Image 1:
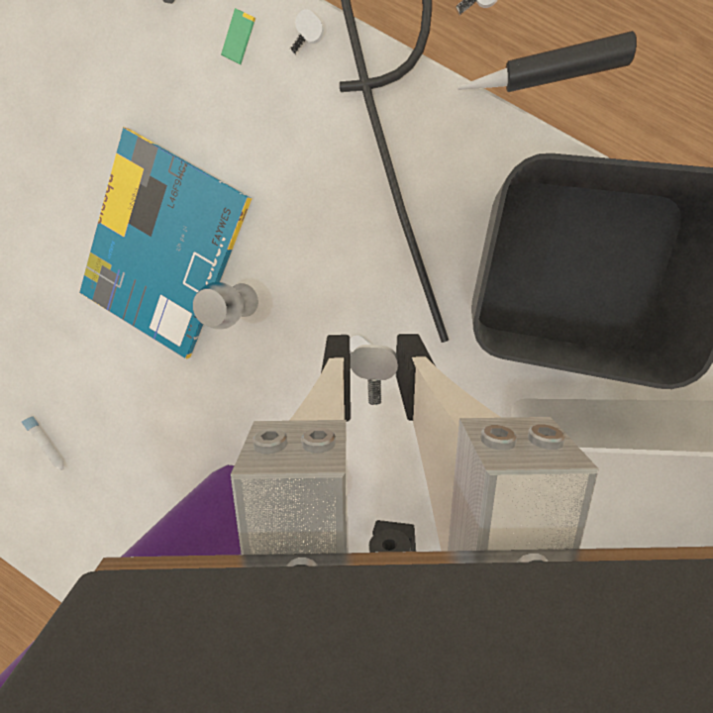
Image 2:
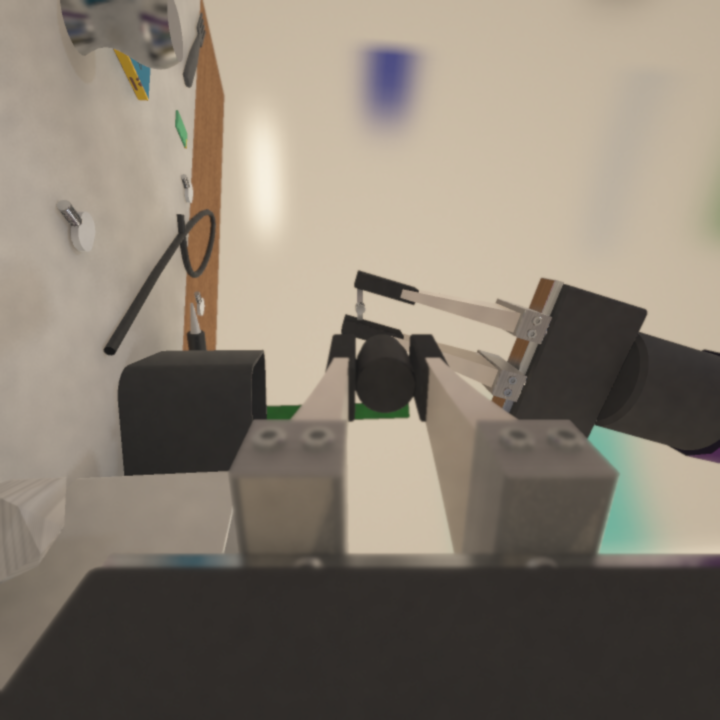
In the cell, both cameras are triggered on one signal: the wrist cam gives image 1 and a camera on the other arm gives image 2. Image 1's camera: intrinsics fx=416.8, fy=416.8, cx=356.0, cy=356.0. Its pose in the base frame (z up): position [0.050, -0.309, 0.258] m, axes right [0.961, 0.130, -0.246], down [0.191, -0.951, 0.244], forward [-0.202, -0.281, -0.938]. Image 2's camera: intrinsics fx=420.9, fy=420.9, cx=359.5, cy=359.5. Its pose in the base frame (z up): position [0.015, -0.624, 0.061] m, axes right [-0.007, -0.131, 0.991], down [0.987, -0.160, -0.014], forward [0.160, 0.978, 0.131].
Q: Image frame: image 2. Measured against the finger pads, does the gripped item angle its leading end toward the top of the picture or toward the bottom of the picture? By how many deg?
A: 2 degrees down
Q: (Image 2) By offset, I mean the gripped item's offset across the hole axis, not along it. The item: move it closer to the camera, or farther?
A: Farther
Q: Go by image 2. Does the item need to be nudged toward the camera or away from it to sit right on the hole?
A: Away from it
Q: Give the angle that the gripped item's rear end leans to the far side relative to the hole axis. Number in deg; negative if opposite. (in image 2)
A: +4
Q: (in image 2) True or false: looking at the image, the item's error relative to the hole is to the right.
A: False
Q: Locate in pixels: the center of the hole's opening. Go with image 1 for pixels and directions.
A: (389,544)
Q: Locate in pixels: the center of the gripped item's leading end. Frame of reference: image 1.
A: (374,402)
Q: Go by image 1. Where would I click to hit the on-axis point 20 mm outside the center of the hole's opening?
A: (386,510)
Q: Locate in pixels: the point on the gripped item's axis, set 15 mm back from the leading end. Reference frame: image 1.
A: (374,370)
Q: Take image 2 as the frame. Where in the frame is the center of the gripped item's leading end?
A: (360,309)
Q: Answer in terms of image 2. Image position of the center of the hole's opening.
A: (381,355)
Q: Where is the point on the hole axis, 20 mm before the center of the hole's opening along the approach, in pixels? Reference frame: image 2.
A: (379,341)
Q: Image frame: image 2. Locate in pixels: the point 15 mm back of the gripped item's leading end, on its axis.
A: (360,305)
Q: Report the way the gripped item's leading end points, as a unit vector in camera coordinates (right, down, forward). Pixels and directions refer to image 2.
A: [0.02, 0.30, -0.96]
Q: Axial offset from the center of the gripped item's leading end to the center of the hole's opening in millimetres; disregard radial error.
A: 69.1 mm
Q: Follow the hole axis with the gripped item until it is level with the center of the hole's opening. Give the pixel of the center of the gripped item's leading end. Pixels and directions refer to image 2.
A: (360,349)
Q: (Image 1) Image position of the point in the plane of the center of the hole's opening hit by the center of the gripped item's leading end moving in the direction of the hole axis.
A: (387,529)
